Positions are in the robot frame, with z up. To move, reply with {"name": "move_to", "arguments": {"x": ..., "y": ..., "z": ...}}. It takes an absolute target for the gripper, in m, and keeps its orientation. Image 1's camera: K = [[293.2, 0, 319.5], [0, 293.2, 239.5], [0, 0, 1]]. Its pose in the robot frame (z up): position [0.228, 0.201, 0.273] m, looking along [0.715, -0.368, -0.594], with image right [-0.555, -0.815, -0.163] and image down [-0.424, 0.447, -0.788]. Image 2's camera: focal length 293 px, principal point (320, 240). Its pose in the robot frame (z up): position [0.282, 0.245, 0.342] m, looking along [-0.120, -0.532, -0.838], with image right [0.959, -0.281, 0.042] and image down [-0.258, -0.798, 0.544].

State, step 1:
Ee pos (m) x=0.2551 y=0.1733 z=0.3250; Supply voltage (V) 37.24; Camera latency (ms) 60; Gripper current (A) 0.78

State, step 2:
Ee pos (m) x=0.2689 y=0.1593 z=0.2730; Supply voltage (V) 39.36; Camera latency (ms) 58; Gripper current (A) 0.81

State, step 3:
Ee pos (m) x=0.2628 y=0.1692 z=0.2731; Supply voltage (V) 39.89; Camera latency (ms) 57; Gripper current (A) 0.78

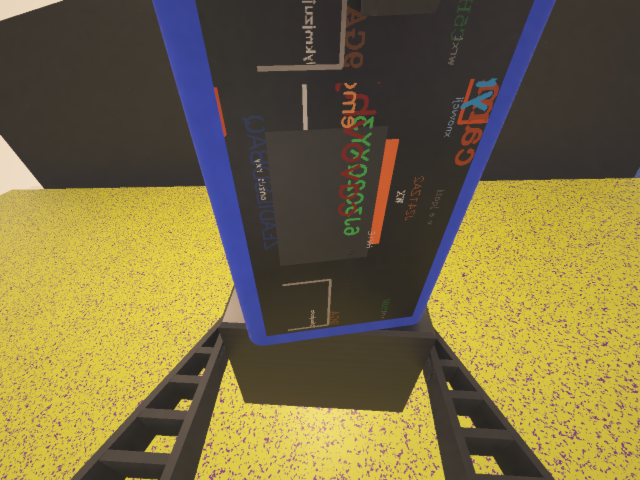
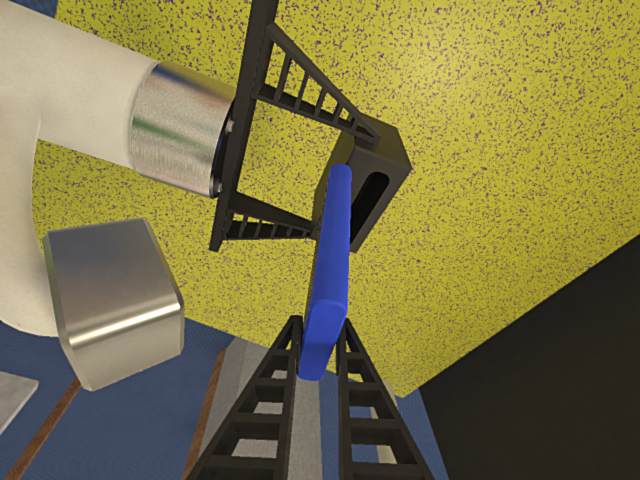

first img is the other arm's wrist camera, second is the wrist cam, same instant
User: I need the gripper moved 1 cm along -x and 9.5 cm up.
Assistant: {"name": "move_to", "arguments": {"x": 0.2528, "y": 0.1692, "z": 0.3681}}
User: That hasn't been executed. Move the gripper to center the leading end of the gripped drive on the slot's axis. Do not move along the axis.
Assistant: {"name": "move_to", "arguments": {"x": 0.2752, "y": 0.1616, "z": 0.2738}}
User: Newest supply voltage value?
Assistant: 39.89 V
